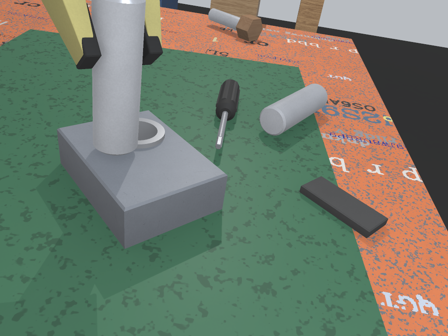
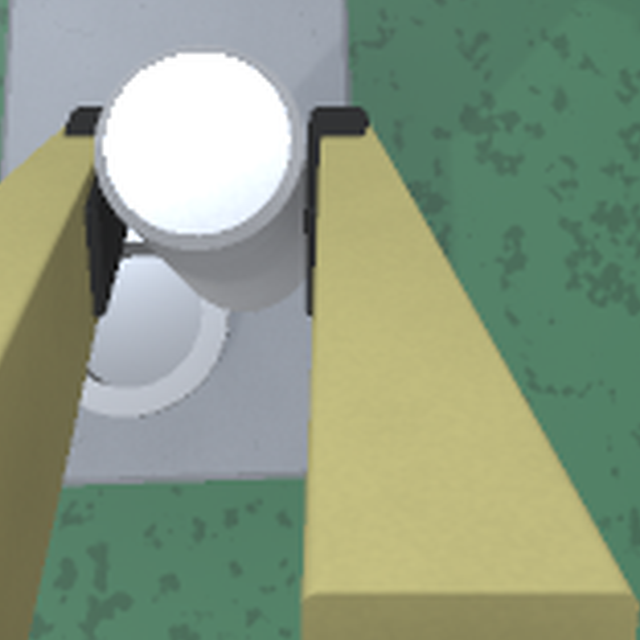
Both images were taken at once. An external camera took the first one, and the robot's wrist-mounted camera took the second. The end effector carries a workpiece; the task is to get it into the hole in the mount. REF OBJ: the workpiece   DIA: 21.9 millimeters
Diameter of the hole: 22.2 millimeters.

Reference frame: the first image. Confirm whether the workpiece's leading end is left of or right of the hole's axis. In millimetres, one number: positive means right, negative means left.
-11

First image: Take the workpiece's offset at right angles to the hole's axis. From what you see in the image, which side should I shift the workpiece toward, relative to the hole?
The right

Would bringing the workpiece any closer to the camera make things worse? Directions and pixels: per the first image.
Yes

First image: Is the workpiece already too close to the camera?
Yes

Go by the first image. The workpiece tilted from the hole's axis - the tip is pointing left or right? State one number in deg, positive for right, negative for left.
-2

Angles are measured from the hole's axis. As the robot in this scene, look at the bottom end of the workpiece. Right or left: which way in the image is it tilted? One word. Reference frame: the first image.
left
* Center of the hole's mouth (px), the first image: [137, 130]
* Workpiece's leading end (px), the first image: [115, 145]
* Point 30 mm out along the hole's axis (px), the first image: [137, 78]
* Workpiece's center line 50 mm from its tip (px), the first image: [117, 48]
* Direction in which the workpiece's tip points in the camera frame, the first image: [-0.16, 0.84, 0.52]
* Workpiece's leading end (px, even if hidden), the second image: [246, 241]
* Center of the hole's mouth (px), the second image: [130, 313]
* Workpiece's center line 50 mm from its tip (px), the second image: [217, 182]
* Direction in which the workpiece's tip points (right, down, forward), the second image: [0.00, 0.31, 0.95]
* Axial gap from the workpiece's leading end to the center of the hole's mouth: 1 mm
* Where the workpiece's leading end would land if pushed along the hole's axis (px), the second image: [246, 241]
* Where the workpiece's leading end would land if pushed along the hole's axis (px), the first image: [115, 146]

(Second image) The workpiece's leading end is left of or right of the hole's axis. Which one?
Right

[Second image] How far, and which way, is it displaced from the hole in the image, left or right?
18 mm right
